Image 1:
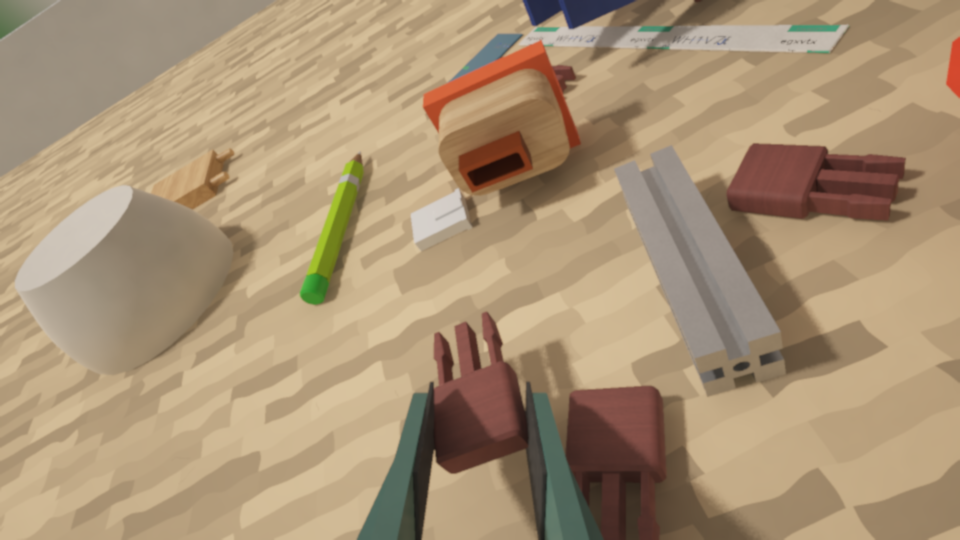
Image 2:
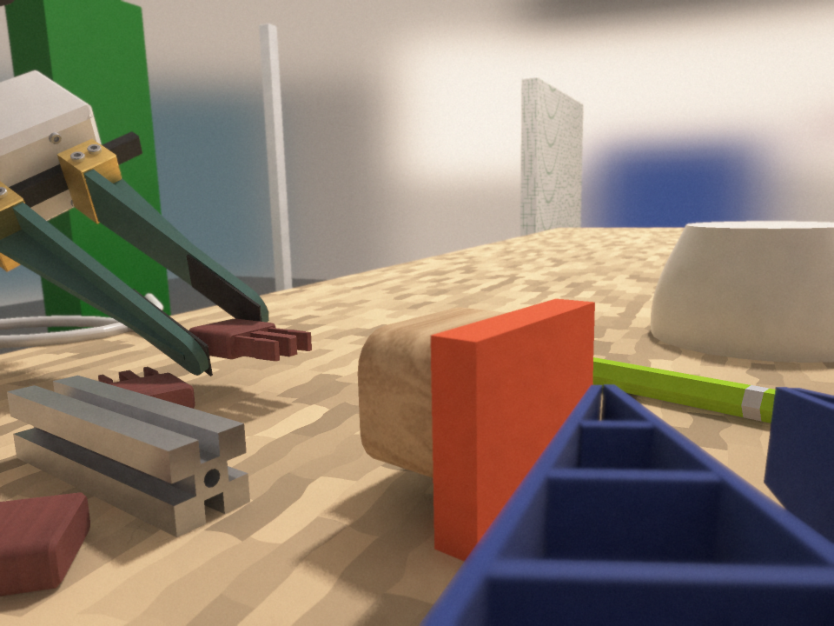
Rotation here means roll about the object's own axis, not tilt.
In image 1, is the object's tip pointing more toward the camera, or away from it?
away

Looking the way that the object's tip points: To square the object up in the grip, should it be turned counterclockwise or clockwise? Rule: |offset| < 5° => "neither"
clockwise

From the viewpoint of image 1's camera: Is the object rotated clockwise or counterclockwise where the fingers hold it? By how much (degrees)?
26° counterclockwise

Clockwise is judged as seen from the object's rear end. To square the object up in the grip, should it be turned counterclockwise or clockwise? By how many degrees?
26° clockwise
